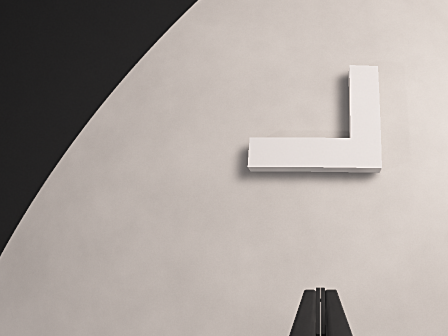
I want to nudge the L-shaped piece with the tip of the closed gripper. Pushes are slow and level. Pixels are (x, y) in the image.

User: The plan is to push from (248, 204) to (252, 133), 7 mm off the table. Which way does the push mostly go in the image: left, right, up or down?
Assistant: up

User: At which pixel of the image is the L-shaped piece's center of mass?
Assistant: (334, 133)

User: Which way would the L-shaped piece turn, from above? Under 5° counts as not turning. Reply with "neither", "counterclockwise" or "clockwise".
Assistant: clockwise
